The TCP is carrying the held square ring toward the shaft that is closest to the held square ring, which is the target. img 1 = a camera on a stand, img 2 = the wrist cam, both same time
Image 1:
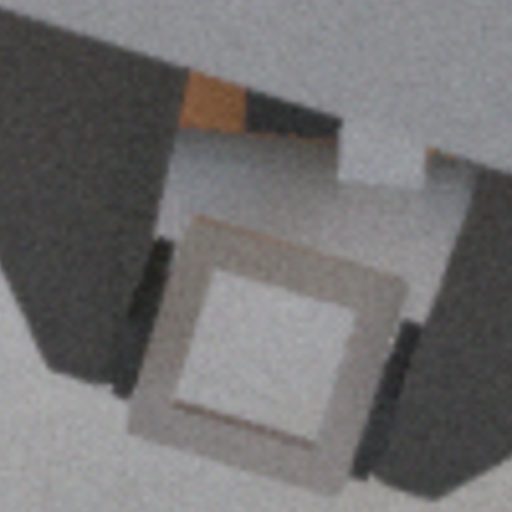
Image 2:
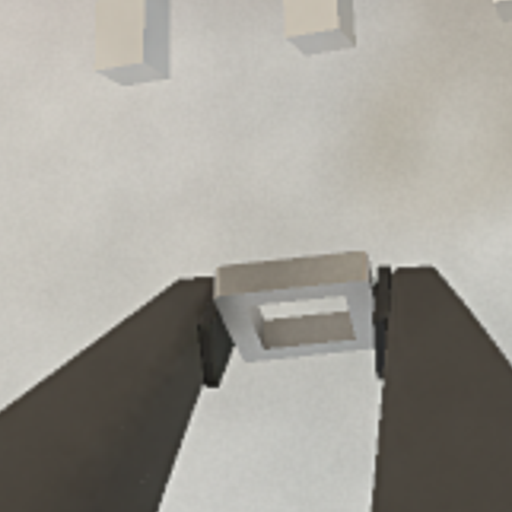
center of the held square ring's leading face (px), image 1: (265, 350)
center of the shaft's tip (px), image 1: (382, 148)
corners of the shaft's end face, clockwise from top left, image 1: (343, 106), (427, 115), (421, 189), (338, 180)
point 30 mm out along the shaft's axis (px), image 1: (344, 281)
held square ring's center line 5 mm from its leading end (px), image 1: (264, 359)
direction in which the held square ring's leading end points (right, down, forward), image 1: [0.17, -0.16, 0.97]
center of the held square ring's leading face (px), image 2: (302, 293)
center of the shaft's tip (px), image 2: (321, 42)
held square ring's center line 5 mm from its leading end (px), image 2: (302, 322)
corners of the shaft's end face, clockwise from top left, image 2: (285, 37), (338, 28), (356, 47), (305, 55)
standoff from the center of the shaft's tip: 39.6 mm
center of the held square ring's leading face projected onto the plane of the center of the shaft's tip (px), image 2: (292, 55)
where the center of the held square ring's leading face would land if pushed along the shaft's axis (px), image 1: (321, 170)
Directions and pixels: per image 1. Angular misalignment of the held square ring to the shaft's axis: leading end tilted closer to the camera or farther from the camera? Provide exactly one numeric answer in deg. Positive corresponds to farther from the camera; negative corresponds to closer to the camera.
22
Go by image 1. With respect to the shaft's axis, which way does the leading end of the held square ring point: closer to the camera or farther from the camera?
farther
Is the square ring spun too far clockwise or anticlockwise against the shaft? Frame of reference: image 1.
clockwise
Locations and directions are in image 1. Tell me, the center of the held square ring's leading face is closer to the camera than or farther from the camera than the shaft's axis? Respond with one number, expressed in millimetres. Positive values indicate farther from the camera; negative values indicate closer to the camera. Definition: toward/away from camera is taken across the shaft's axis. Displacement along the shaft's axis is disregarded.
4.6
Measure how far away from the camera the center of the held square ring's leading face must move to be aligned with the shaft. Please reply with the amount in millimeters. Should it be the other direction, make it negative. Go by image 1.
-4.6
